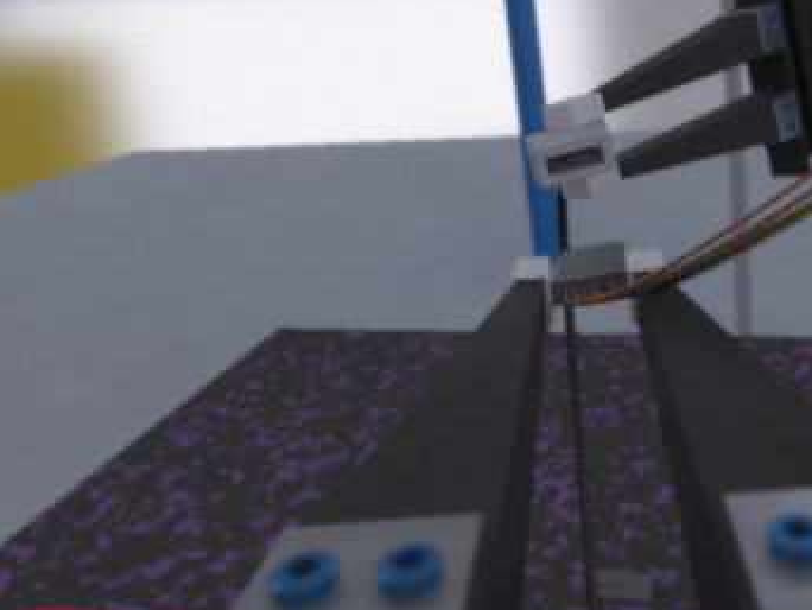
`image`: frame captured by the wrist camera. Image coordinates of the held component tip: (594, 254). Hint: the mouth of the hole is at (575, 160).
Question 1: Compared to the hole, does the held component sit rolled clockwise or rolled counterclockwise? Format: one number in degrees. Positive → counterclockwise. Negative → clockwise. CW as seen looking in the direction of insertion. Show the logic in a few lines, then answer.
Across its leading end, its midline runs from (564, 259) to (625, 248)
Matched to the hole, that would run from (564, 260) to (624, 247)
So it's rolled about 2° clockwise
So: -2
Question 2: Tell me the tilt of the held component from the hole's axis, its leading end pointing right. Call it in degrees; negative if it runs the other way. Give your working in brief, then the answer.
Leading end at (594, 254)
20 mm back along its center line: (591, 278)
If it were straight, that would be at (605, 278)
The difference has a component of 14.3 px left
At about 4.57 px/mm, that's 14.3 / 4.57 = 3.1 mm
Its rear end leans asin(3.1 / 20) = 9° that way, so its leading end points right
So: 9
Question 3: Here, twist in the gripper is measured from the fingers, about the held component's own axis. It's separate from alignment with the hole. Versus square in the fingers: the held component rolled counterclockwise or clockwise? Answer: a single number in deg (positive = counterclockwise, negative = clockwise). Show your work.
Across its leading end, its midline runs from (564, 259) to (625, 248)
Square in the fingers, that would run from (563, 255) to (625, 252)
So it's rolled about 8° counterclockwise
So: 8
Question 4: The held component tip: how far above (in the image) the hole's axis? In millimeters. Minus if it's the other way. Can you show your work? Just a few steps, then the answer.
Leading end at (594, 254), hole at (575, 160)
Gap along the axis ≈ 29.3 mm
Pushed straight in, it lands at (582, 226)
Its miss has a component of 65.8 px toward the bottom of the picture
Scale that way ≈ 3.55 px/mm
Offset = 65.8 / 3.55 = 18.5 mm
So: -18.5
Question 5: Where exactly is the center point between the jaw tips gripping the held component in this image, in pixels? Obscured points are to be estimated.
(589, 280)
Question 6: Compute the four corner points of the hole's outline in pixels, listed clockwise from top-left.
(545, 158), (601, 144), (605, 162), (549, 176)
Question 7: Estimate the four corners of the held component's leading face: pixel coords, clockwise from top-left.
(562, 250), (623, 239), (626, 257), (566, 268)
